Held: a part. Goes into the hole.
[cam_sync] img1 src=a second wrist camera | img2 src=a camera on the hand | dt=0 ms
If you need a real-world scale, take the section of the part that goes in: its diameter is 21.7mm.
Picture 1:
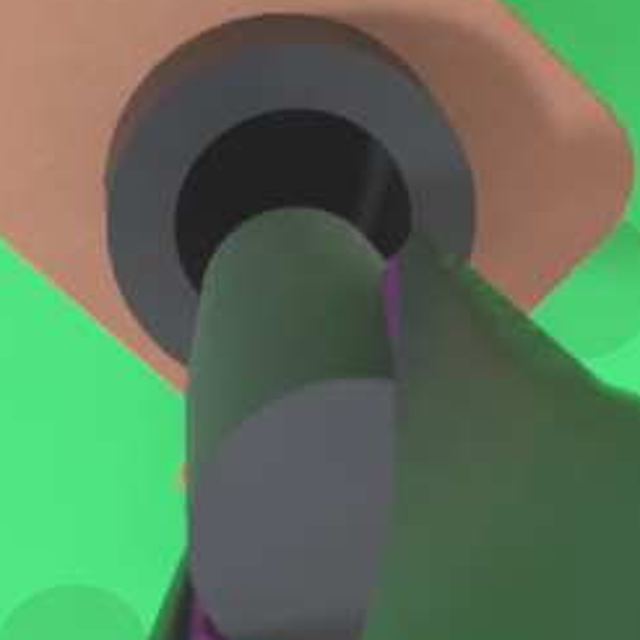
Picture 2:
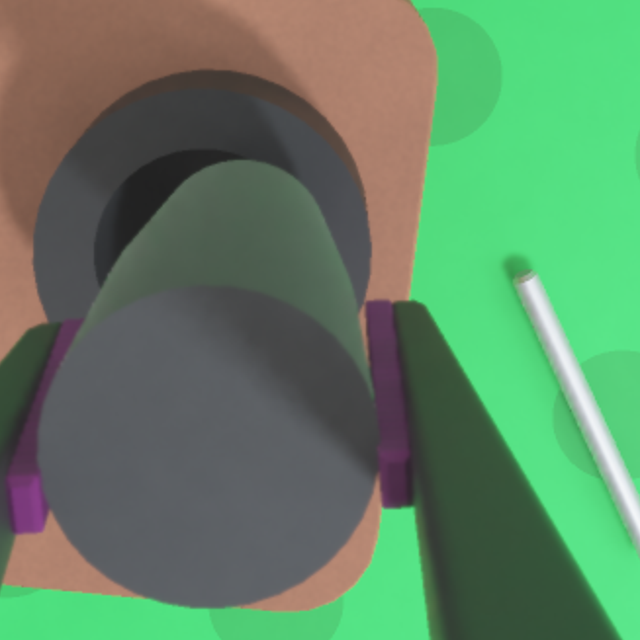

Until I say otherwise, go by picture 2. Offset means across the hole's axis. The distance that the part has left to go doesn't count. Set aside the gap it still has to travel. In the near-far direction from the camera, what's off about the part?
It's too near the camera.
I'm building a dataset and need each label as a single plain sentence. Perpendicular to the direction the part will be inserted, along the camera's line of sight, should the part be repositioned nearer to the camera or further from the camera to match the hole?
It should be repositioned further from the camera.
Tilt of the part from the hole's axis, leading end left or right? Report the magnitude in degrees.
0.6 degrees left
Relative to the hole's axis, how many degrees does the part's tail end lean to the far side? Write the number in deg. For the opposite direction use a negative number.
1.1
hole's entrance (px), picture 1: (293, 223)
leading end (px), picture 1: (294, 294)
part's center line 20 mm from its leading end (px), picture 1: (316, 383)
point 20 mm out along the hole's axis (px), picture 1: (319, 303)
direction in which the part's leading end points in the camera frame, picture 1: [-0.08, -0.25, 0.96]
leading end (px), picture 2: (241, 242)
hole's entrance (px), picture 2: (202, 255)
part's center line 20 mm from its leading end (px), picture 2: (230, 314)
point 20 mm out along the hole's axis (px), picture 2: (184, 321)
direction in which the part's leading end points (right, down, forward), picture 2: [-0.04, -0.12, 0.99]
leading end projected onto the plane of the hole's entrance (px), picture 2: (244, 228)
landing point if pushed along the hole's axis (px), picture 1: (288, 275)
